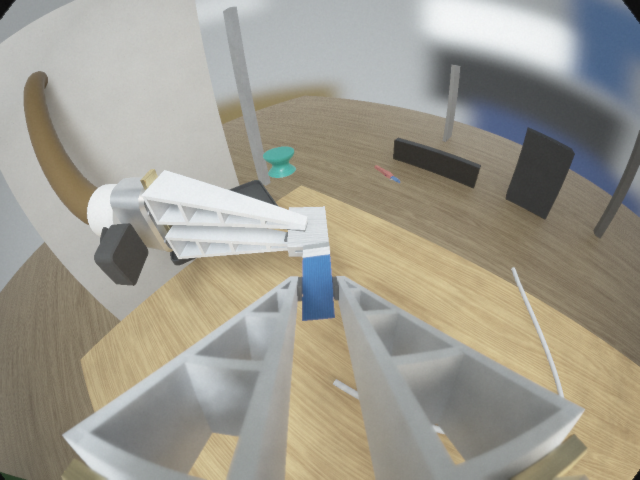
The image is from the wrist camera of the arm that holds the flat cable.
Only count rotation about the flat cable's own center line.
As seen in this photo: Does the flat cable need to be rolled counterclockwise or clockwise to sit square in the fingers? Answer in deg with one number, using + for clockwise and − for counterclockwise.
11
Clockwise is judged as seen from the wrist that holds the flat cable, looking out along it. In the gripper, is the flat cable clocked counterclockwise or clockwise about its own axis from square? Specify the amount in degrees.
11° counterclockwise
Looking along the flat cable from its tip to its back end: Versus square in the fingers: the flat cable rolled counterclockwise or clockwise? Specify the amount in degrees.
11° clockwise
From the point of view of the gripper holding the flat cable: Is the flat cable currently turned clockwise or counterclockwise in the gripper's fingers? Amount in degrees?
11° counterclockwise
